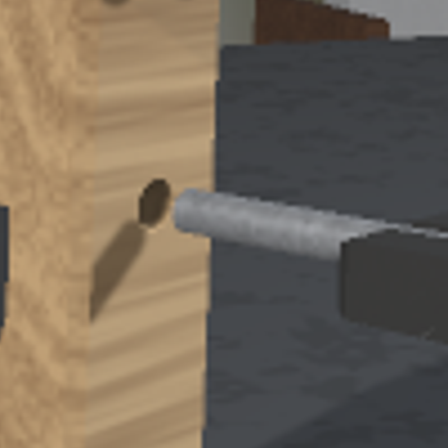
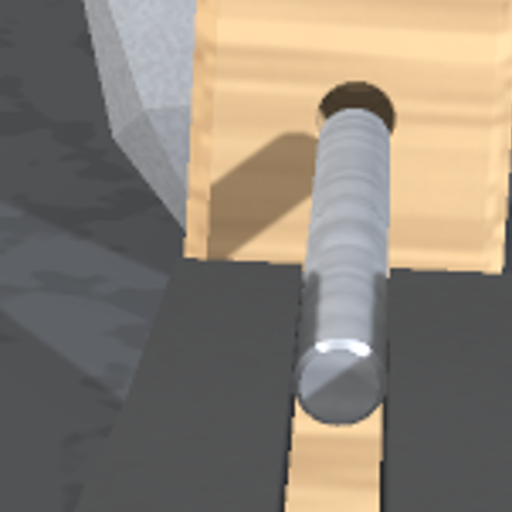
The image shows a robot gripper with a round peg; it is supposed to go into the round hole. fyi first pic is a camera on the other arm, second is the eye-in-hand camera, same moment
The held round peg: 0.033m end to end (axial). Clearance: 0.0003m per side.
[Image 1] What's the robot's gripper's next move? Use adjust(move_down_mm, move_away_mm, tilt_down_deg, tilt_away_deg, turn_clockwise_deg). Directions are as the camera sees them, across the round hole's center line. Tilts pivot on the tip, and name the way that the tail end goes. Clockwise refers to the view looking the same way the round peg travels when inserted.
adjust(0.0, 0.0, 0, 0, 0)
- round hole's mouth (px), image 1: (155, 204)
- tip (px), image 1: (184, 209)
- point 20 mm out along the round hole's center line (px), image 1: (326, 235)
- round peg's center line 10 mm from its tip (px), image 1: (269, 225)
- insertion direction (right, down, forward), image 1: [-0.87, -0.06, 0.49]
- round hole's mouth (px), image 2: (355, 121)
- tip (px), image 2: (354, 140)
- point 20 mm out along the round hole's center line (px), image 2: (348, 246)
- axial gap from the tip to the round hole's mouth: 4 mm
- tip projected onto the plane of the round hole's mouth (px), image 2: (355, 121)
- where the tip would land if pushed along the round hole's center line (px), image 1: (155, 204)
